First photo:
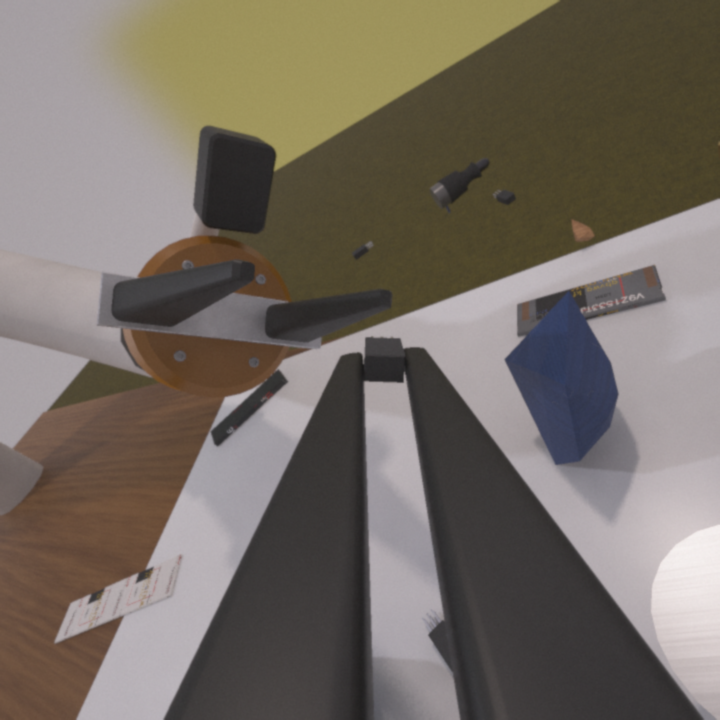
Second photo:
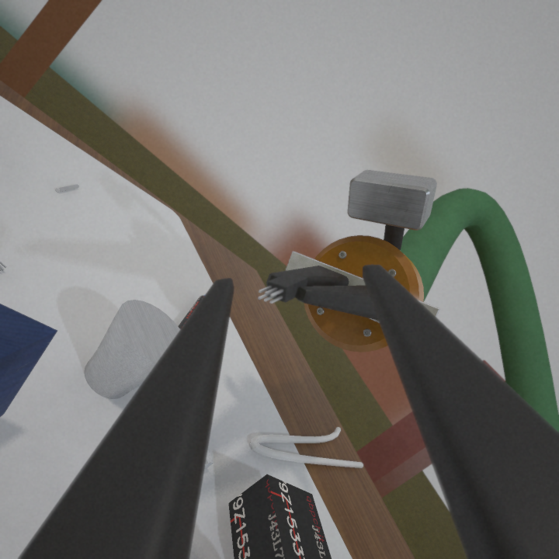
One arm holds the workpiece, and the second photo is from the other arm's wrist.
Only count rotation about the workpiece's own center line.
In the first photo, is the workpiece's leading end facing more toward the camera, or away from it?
away

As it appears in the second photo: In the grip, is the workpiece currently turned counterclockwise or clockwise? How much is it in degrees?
8 degrees counterclockwise

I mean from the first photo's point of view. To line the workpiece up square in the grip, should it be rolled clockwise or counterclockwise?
counterclockwise

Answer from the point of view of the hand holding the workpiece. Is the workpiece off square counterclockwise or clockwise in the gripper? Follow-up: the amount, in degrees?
8 degrees clockwise

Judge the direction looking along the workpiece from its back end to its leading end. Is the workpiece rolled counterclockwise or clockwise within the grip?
clockwise
